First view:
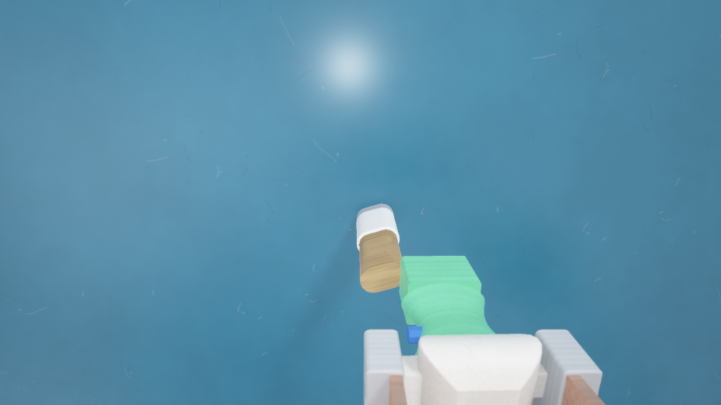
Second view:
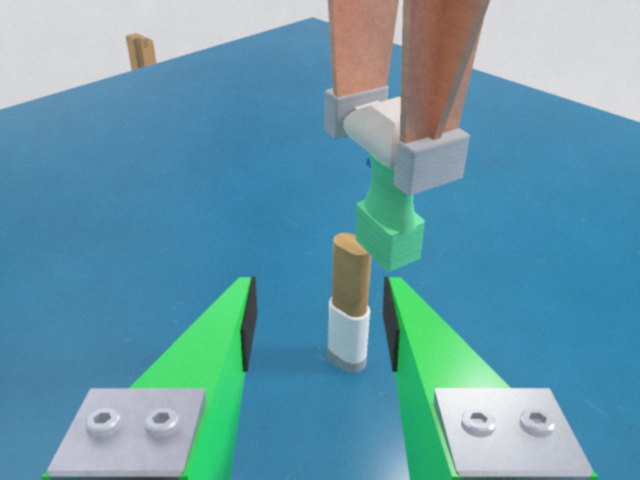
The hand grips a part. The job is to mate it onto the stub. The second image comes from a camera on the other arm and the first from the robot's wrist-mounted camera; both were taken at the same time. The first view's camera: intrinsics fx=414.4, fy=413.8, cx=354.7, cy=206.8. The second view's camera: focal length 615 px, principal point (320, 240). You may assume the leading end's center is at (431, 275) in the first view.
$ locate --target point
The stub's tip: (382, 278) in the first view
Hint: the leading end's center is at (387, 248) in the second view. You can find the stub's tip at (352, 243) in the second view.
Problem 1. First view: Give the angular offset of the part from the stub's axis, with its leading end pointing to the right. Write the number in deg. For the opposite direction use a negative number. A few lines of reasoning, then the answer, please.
Leading end at (431, 275)
50 mm back along its center line: (471, 374)
If it were straight, that would be at (466, 367)
The difference has a component of 3.1 px to the right
At about 3.97 px/mm, that's 3.1 / 3.97 = 0.8 mm
Its rear end leans asin(0.8 / 50) = 1° that way, so its leading end points to the left
Final answer: -1

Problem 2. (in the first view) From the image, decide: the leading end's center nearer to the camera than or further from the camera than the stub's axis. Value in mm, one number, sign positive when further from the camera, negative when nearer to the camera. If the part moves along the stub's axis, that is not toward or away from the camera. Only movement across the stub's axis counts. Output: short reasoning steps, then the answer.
The first view: leading end at (431, 275), stub at (382, 278)
The second view: leading end at (387, 248), stub at (352, 243)
Let g be the gap along the axis, d the offset away from the first view's camera, and s the offset to the right in the first view
s ≈ 18.2 mm
In the first view it looks 1.2 mm out along the axis: 0.47 g + 0.88 d - 0.1 s = 1.2
In the second view it looks -1.4 mm out along the axis: 0.8 g - 0.46 d - 0.39 s = -1.4
Solving: g = 7.0 mm, d = -0.3 mm
Final answer: -0.3

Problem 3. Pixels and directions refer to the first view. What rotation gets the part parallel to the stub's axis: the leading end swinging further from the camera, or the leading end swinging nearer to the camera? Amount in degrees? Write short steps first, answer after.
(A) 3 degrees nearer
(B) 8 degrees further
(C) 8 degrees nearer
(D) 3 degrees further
If it were straight, the part would be seen about 29° from end-on
It's seen about 32° from end-on
Its rear end leans 32 - 29 = 3° further from the camera, so its leading end points nearer to the camera
Final answer: D

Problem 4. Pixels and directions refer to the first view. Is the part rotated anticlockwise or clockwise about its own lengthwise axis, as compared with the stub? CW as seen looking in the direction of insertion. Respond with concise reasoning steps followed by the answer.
Across its leading end, its midline runs from (399, 275) to (463, 274)
Matched to the stub, that would run from (400, 283) to (463, 266)
So it's rolled about 17° clockwise
Final answer: Clockwise
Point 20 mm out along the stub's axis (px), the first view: (386, 305)
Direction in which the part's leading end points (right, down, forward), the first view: [-0.03, -0.35, 0.94]
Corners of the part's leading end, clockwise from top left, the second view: (354, 239), (386, 226), (421, 258), (387, 272)
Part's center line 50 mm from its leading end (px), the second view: (395, 139)
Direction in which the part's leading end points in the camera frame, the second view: [0.01, 0.77, 0.63]
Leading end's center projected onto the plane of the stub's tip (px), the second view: (385, 262)
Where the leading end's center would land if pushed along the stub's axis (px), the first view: (428, 266)

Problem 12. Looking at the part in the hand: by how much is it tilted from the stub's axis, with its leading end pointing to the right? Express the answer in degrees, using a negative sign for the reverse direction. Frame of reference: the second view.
1
